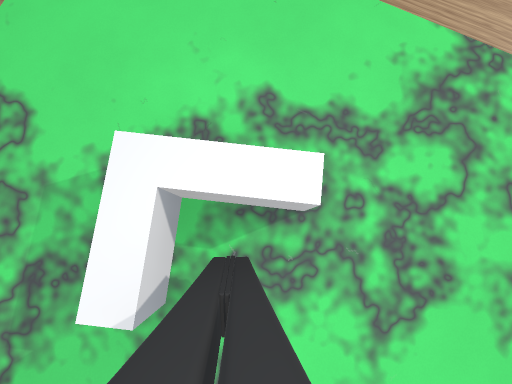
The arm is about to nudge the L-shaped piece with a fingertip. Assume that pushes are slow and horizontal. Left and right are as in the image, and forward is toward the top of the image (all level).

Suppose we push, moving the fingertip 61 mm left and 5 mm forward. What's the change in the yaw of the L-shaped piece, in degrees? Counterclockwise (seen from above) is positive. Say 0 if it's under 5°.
-38
